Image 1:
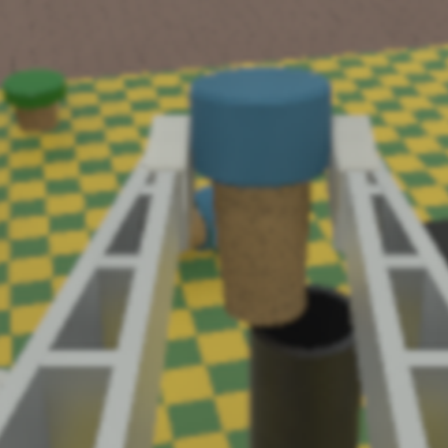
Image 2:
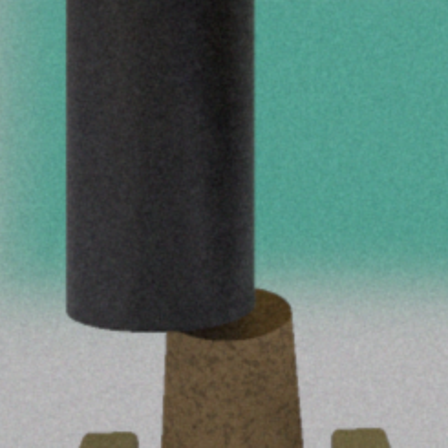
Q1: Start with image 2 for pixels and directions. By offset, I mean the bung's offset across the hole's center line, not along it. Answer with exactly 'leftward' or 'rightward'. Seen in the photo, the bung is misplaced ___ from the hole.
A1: rightward
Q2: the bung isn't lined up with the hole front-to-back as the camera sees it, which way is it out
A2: back, away from the camera
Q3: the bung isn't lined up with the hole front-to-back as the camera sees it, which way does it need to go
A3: forward, toward the camera
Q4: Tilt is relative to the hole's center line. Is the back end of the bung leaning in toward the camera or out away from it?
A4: away
